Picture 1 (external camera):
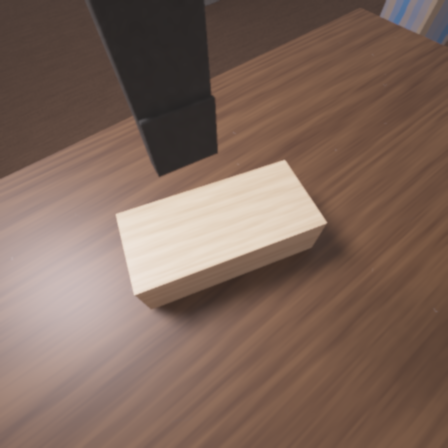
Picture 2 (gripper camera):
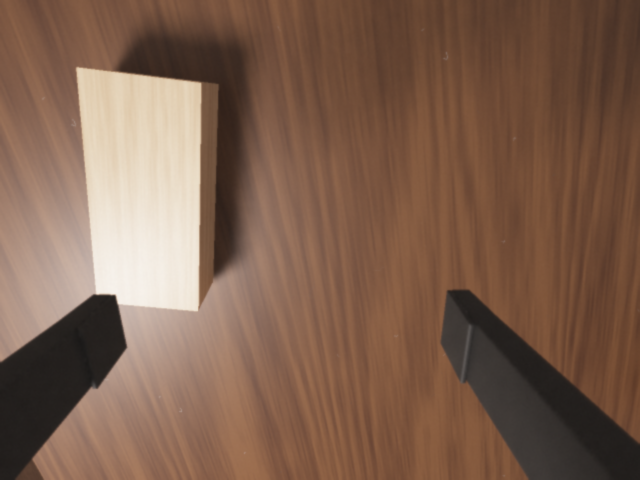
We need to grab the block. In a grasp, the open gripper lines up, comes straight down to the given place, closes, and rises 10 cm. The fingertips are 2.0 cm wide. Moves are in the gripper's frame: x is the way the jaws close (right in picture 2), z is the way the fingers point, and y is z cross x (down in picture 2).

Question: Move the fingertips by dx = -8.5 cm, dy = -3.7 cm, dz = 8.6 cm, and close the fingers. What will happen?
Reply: It's held firmly, and lifts cleanly.

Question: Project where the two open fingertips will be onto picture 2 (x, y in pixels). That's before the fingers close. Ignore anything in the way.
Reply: (12, 163) and (228, 161)
